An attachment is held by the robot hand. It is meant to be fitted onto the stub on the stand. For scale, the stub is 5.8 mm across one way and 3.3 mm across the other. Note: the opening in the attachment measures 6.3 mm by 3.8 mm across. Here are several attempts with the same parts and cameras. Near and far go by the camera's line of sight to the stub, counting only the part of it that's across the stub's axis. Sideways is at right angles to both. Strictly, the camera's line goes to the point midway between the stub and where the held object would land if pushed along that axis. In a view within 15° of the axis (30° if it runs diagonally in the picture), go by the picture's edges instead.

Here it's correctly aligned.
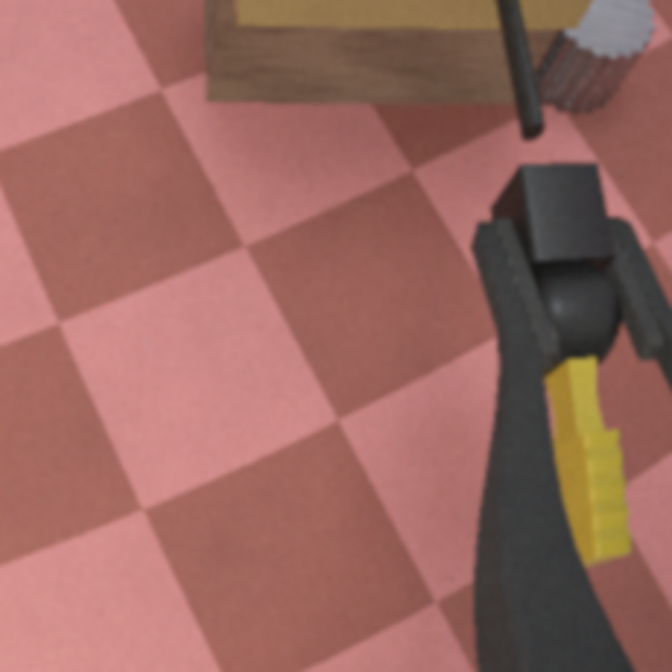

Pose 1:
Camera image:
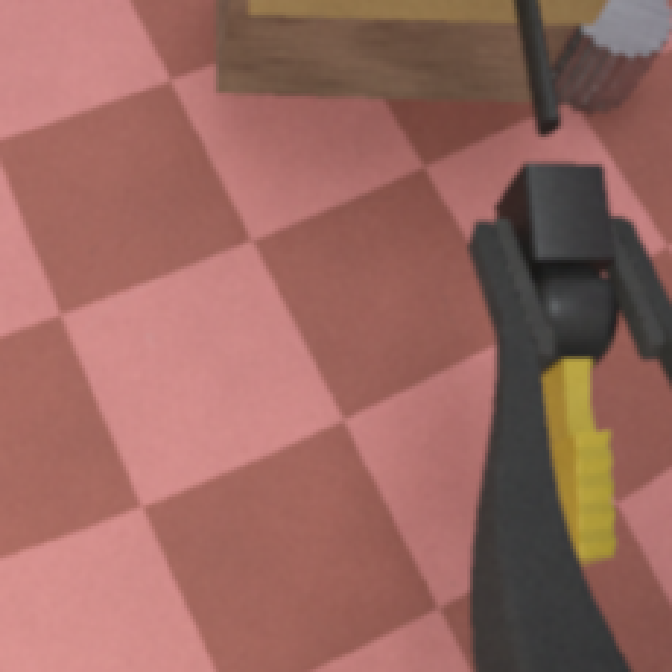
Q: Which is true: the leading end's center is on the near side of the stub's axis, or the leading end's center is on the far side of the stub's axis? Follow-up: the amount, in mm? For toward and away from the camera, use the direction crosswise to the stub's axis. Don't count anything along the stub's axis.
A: 4 mm to the far side
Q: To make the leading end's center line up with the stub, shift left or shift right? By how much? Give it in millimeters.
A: 1 mm right
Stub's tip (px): (549, 127)
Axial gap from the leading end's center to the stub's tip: 7 mm

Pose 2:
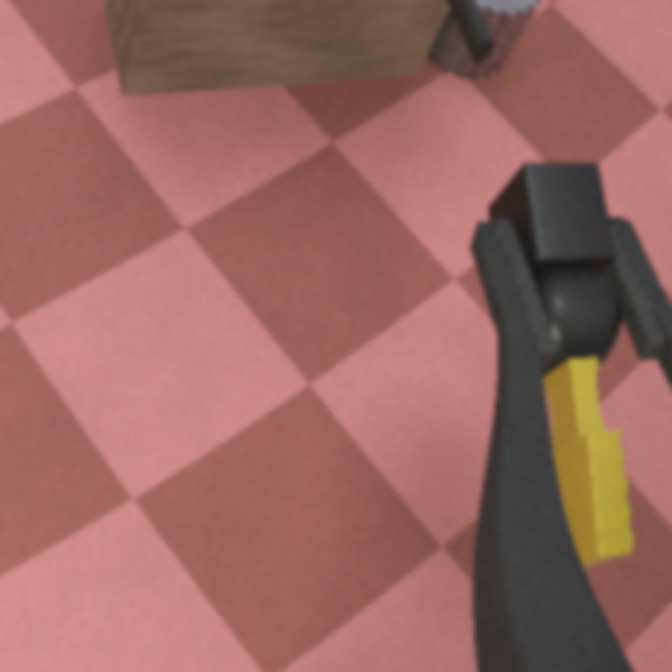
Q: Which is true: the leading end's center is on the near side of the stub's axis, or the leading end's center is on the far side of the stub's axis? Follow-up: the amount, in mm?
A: 0 mm
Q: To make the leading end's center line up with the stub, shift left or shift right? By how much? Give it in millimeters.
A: 0 mm
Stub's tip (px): (483, 52)
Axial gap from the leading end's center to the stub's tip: 24 mm

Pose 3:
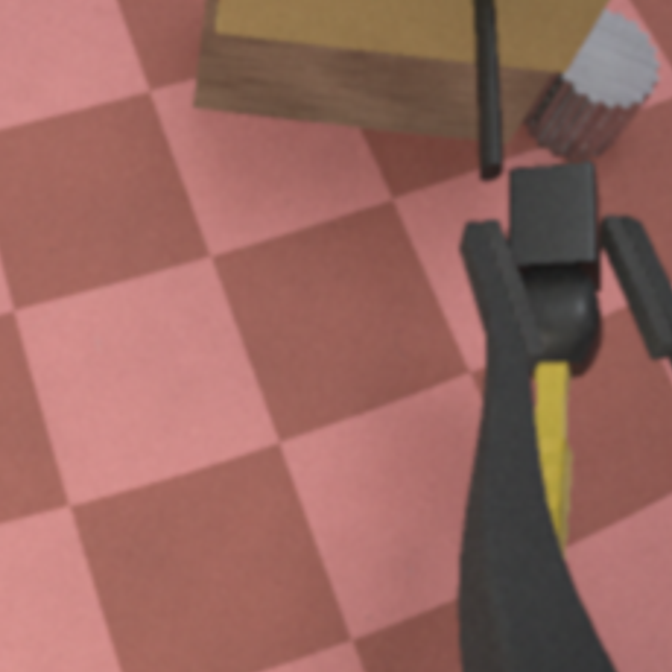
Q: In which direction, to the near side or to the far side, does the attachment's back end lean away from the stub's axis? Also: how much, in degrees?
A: 3° to the far side
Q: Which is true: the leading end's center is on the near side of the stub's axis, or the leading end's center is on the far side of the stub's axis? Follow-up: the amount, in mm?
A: 3 mm to the far side
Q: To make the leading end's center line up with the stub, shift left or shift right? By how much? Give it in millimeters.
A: 9 mm left
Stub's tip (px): (491, 173)
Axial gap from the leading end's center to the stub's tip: 1 mm

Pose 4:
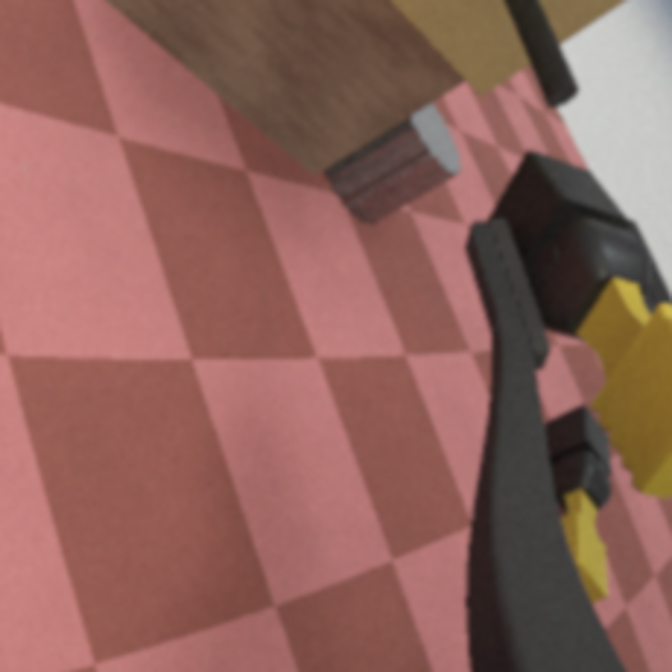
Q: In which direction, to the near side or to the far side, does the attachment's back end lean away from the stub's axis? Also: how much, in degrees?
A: 15° to the near side
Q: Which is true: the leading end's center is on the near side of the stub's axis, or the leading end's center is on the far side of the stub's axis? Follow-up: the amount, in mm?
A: 0 mm
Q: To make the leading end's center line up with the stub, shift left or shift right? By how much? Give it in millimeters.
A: 9 mm right
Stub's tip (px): (563, 97)
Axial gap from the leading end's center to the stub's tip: 17 mm

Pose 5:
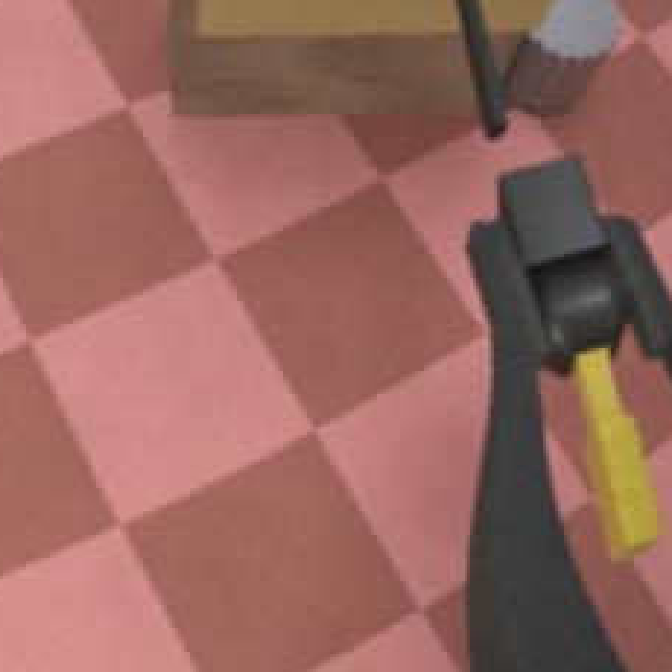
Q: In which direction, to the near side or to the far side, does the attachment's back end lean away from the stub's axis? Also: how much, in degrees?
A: 1° to the near side
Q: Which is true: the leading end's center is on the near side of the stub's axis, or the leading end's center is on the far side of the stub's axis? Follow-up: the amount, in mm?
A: 2 mm to the far side
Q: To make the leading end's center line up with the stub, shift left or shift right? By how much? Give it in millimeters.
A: 4 mm left
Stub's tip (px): (497, 131)
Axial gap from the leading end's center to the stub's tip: 9 mm

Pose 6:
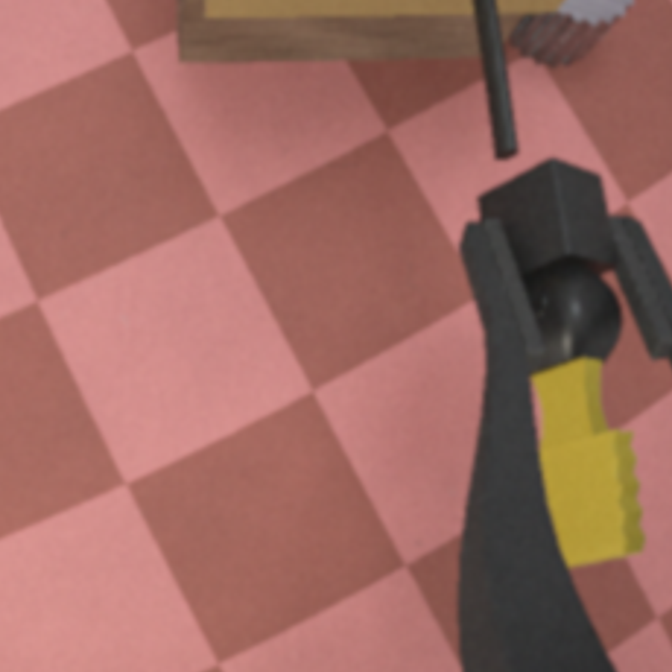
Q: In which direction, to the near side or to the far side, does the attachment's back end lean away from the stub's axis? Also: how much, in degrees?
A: 10° to the near side
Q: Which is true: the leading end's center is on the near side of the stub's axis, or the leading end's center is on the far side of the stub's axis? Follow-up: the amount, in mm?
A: 0 mm
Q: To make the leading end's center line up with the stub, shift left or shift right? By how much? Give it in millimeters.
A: 4 mm left
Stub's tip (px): (506, 155)
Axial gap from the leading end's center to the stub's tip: 5 mm

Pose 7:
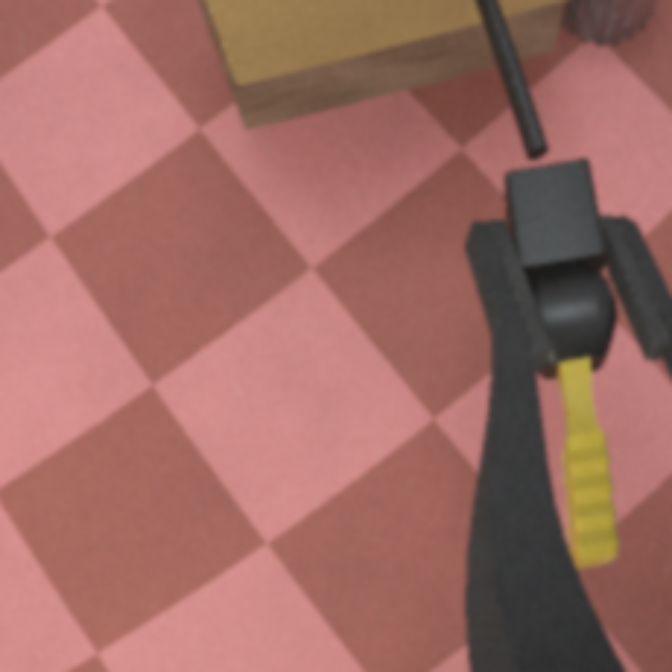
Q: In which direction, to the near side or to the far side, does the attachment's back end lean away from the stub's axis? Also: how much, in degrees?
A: 9° to the near side
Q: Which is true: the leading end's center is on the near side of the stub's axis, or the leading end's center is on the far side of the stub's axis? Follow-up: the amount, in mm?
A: 1 mm to the far side
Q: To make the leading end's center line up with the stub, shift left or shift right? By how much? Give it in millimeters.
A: 0 mm
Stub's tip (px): (538, 153)
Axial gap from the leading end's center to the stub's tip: 4 mm
